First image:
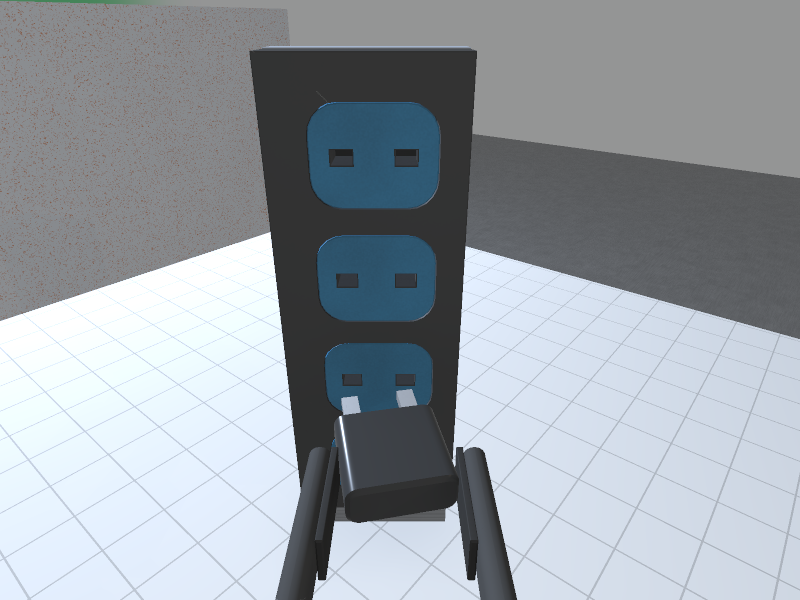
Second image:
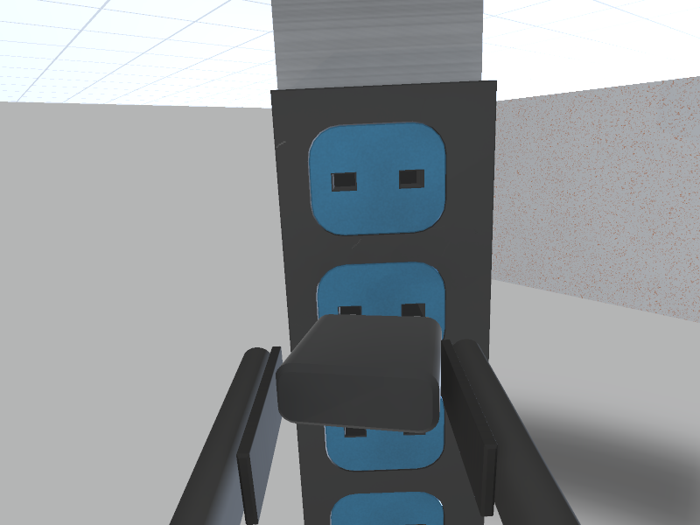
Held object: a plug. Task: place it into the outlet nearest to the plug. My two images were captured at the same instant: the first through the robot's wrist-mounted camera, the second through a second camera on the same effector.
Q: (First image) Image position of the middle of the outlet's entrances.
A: [378, 380]
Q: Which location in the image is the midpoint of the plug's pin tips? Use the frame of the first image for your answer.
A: [376, 396]
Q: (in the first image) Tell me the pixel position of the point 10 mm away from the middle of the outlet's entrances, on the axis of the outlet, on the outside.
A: [377, 394]
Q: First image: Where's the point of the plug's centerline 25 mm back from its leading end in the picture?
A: [388, 440]
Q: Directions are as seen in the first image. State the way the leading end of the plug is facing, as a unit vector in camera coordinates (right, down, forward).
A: [-0.20, -0.47, 0.86]
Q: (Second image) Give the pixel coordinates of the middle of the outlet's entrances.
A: [381, 312]
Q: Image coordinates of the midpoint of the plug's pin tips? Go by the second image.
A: [384, 320]
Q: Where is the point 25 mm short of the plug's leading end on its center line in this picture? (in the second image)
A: [372, 350]
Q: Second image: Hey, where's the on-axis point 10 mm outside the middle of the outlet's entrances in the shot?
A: [383, 323]
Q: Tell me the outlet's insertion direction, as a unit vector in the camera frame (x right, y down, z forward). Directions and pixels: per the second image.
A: [0.00, -0.23, 0.97]
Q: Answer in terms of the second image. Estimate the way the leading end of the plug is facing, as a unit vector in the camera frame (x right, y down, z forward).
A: [0.20, -0.21, 0.96]
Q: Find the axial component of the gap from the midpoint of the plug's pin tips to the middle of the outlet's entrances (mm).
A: 10
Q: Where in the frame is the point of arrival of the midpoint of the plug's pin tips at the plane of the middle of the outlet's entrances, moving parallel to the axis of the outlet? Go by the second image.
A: [382, 310]
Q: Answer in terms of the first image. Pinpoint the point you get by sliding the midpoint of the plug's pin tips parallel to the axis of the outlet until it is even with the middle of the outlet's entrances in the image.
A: [377, 381]
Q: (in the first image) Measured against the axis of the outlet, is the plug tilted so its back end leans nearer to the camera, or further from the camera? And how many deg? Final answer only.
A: 0.8 degrees further
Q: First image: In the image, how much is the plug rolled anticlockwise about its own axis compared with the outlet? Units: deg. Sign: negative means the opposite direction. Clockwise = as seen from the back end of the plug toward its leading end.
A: 0.0
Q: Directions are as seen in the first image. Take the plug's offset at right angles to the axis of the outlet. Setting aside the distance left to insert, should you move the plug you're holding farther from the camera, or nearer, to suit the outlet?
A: Nearer
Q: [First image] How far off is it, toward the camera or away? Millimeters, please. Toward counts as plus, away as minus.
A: -1 mm
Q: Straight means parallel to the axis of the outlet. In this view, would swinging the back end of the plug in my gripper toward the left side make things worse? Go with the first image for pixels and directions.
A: No
